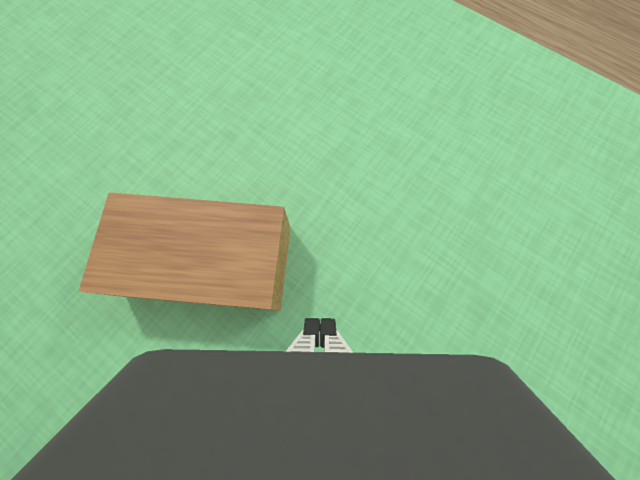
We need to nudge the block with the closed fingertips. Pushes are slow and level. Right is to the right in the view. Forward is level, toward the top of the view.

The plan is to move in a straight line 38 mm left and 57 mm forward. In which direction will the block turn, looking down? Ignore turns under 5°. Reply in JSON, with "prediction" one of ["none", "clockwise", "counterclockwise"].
{"prediction": "counterclockwise"}

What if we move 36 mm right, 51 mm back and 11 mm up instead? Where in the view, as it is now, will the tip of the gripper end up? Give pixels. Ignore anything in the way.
(398, 441)

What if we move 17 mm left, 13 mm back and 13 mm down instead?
(290, 348)
